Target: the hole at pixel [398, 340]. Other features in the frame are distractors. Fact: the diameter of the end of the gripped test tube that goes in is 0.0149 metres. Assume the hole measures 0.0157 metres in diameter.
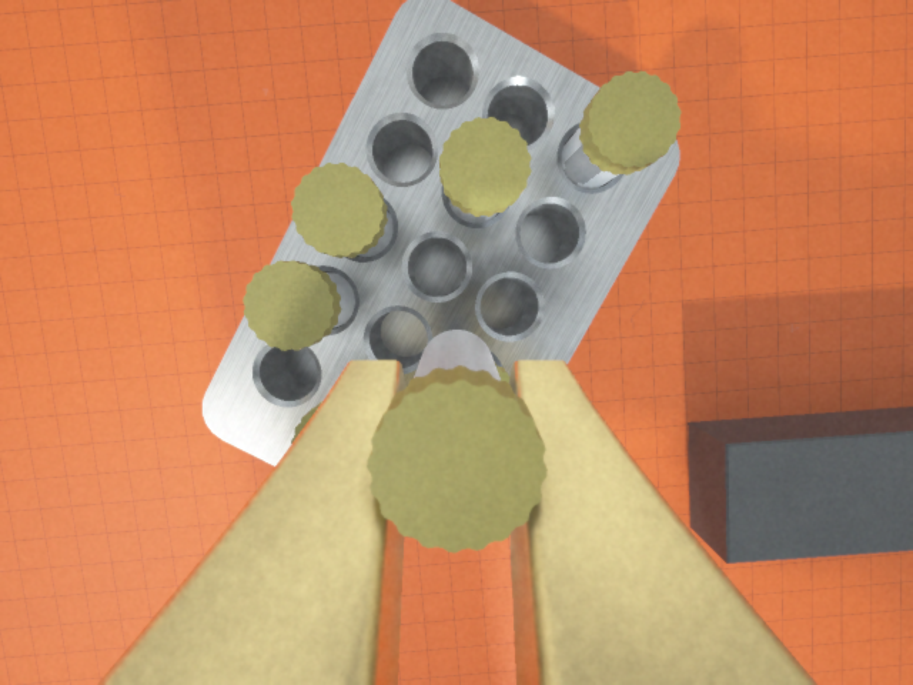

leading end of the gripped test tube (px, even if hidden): [456, 364]
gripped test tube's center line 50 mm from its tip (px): [457, 446]
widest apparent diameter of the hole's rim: 59 px
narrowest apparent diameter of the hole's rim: 58 px
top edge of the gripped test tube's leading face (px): [456, 332]
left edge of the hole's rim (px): [368, 340]
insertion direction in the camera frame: [-0.01, -0.11, 0.99]
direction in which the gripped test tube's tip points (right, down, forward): [0.00, -0.15, 0.99]
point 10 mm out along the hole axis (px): [394, 344]
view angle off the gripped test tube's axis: 11°
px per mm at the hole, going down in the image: 3.7
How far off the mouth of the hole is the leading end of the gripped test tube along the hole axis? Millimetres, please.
Unclear when looking along the axis: probably 27 to 43 mm. A look from the side would help.
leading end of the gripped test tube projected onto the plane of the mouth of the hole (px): [455, 346]
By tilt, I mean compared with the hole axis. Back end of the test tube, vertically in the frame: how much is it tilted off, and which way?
2°, down
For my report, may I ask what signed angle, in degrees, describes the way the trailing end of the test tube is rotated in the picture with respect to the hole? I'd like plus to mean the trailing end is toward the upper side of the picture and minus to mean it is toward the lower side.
-2°
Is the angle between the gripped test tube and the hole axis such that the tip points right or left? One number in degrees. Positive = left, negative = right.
-1
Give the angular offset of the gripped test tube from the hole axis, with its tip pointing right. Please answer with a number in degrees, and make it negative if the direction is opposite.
1
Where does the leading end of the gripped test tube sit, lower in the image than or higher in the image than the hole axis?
lower
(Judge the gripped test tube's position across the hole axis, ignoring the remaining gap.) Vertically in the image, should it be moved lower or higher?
Higher
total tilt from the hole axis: 2°
